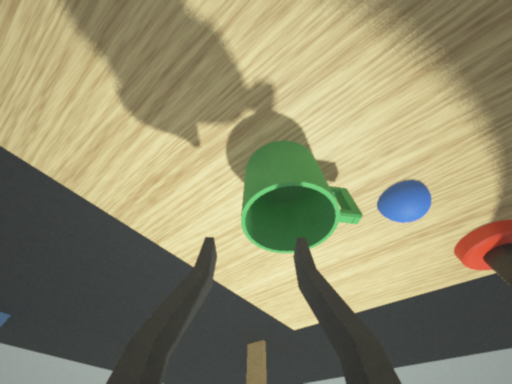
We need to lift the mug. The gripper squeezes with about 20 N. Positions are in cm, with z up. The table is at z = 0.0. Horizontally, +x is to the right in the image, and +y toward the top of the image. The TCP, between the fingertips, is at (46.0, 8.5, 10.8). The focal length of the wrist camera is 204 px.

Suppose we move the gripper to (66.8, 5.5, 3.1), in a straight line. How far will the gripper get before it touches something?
About 9.7 cm

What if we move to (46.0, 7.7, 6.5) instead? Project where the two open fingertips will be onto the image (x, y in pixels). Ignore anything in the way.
(224, 214) and (286, 214)

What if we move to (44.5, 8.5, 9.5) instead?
(198, 232) and (272, 233)
